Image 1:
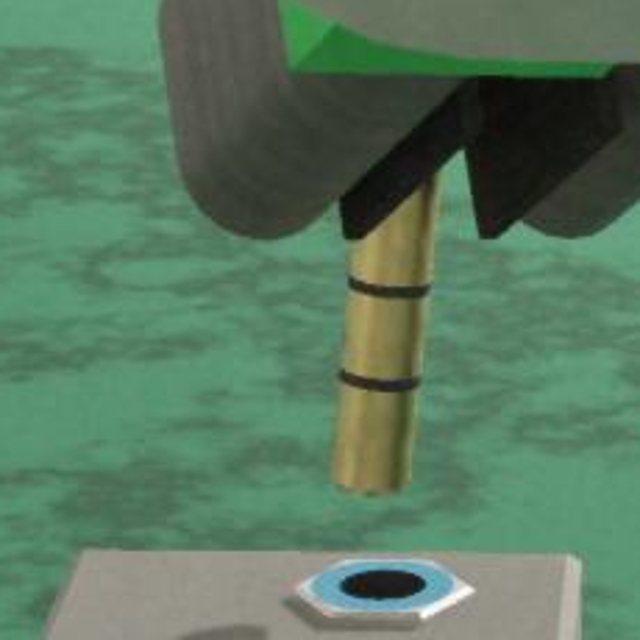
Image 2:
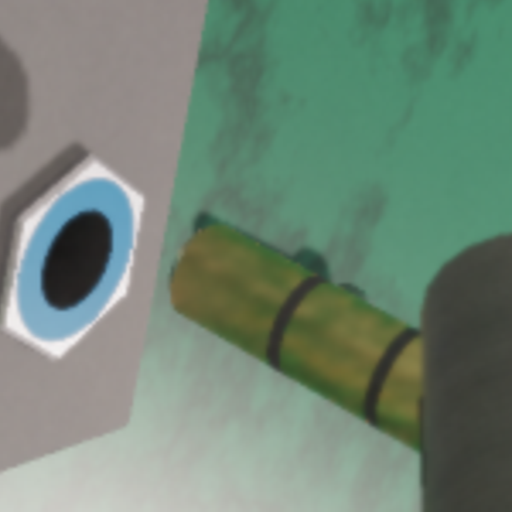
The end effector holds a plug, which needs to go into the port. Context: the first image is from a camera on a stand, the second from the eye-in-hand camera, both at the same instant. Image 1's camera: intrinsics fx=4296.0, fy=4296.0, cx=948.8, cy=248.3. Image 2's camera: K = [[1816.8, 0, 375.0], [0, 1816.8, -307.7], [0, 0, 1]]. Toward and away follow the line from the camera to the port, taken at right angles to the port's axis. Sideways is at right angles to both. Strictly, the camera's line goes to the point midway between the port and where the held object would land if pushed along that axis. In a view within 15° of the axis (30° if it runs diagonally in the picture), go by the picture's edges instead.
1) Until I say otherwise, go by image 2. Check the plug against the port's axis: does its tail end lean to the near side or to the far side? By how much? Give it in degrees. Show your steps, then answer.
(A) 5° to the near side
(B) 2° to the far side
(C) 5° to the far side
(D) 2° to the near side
If it were straight, the plug would be seen about 56° from end-on
It's seen about 61° from end-on
Its tail end leans 61 - 56 = 5° to the far side, so its leading end points to the near side
Answer: C
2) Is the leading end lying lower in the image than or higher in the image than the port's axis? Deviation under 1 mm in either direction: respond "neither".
Higher
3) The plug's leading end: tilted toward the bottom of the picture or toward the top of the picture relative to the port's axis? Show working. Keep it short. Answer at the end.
Leading end at (190, 262)
10 mm back along its center line: (309, 329)
If it were straight, that would be at (308, 315)
The difference has a component of 12.6 px toward the bottom of the picture
At about 16.45 px/mm, that's 12.6 / 16.45 = 0.8 mm
Its tail end leans asin(0.8 / 10) = 5° that way, so its leading end points toward the top of the picture
Answer: Up
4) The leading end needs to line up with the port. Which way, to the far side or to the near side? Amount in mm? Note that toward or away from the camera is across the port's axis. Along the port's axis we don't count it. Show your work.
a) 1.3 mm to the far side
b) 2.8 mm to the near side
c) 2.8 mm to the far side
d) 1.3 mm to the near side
Image 2: leading end at (190, 262), port at (77, 259)
Image 1: leading end at (367, 490), port at (382, 585)
Let g be the gap along the axis, d the offset away from image 2's camera, and s the offset downward in image 2
s ≈ -2.8 mm
In image 2 it looks 7.0 mm out along the axis: 0.79 g + 0.61 d + 0.01 s = 7.0
In image 1 it looks -1.1 mm across the axis (right is positive): 0.48 d + 0.88 s = -1.1
Solving: g = 6.7 mm, d = 2.8 mm
Answer: b
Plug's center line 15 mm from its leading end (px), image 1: (386, 307)
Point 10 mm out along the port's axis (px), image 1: (381, 465)
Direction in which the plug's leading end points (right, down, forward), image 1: [-0.13, 0.97, 0.22]
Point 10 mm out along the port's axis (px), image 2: (189, 311)
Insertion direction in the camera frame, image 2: [-0.81, -0.16, 0.56]
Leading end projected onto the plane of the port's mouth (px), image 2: (118, 230)
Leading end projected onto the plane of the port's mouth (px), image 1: (368, 568)
